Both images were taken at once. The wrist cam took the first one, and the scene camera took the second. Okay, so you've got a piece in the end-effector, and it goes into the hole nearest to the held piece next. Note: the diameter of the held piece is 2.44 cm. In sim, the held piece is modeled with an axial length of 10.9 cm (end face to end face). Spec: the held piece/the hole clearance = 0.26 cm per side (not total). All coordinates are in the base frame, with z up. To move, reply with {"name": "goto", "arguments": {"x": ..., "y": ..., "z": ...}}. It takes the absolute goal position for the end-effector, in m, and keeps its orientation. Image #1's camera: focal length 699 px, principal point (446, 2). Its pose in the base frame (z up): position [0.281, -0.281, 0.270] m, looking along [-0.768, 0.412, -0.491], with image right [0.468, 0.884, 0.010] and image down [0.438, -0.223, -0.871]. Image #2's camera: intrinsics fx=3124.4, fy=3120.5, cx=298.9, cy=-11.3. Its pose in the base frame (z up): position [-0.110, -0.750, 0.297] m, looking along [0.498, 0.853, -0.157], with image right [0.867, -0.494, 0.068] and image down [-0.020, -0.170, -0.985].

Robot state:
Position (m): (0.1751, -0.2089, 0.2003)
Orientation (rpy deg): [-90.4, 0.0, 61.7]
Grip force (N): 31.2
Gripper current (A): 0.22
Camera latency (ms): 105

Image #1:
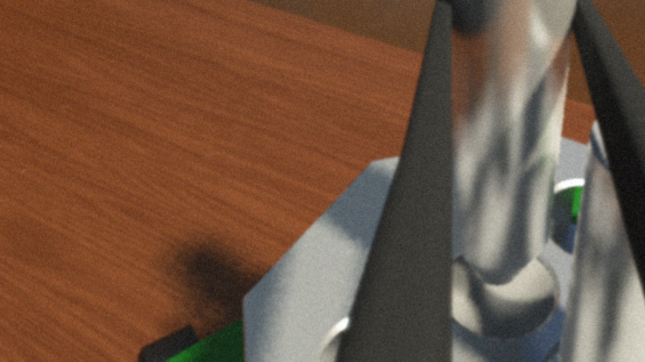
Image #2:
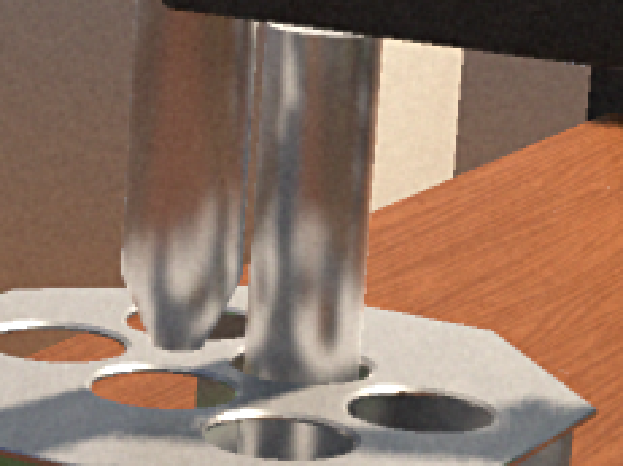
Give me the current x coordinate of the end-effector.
0.1751 m

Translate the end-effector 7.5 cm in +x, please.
{"name": "goto", "arguments": {"x": 0.2501, "y": -0.2089, "z": 0.2003}}
